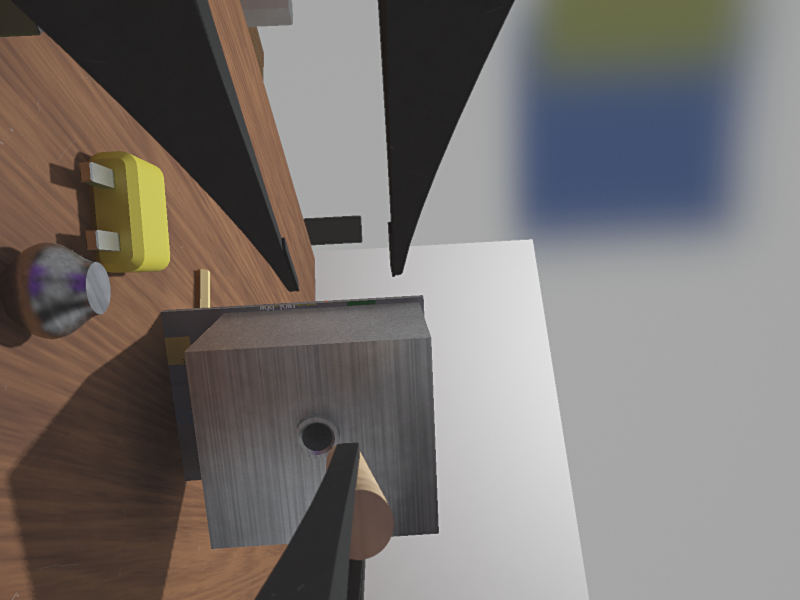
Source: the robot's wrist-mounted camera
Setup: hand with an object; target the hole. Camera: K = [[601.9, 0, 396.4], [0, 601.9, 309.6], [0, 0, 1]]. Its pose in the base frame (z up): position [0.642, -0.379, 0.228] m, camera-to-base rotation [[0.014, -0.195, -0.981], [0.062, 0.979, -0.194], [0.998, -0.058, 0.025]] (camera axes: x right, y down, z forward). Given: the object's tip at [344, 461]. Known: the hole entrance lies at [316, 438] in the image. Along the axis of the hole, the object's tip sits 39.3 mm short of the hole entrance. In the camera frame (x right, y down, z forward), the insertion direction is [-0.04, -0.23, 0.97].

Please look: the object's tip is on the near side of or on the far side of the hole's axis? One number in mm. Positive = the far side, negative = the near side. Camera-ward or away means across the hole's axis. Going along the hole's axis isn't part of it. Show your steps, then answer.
Tip at [344, 461], hole at [316, 438]
Gap along the axis ≈ 39.3 mm
Pushed straight in, it lands at [349, 411]
Its miss has a component of 31.4 px to the near side
Scale that way ≈ 2.49 px/mm
Offset = 31.4 / 2.49 = 12.6 mm
Final answer: -12.6
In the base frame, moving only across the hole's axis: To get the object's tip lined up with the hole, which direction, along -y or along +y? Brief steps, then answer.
Move right ≈ -10.4 mm, along [-0.09, 0.20, 0.98]
Move to the far side ≈ 12.6 mm, along [-0.40, 0.89, -0.22]
y: -10.4 × 0.2 + 12.6 × 0.89 = 9.1 mm
Final answer: +y
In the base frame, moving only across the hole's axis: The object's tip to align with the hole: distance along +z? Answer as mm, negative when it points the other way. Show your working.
Move right ≈ -10.4 mm, along [-0.09, 0.20, 0.98]
Move to the far side ≈ 12.6 mm, along [-0.40, 0.89, -0.22]
z: -10.4 × 0.98 + 12.6 × -0.22 = -13.0 mm
Final answer: -13.0
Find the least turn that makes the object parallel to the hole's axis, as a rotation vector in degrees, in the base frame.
[-2, 5, 20]
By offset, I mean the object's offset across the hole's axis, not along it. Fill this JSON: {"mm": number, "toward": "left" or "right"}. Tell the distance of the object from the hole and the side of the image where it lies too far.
{"mm": 10.4, "toward": "right"}
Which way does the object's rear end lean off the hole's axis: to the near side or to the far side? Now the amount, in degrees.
21° to the near side
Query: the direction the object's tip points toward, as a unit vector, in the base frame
[-0.99, -0.07, -0.10]
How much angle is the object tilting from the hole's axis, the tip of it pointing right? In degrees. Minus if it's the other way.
-1
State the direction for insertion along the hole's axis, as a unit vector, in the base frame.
[-0.91, -0.41, 0.00]
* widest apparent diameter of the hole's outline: 31 px
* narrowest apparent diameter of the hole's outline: 28 px
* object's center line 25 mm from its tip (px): [347, 472]
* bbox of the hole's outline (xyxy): [301, 424, 332, 452]
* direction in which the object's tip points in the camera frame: [-0.12, 0.13, 0.98]
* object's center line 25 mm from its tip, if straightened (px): [340, 505]
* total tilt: 21°
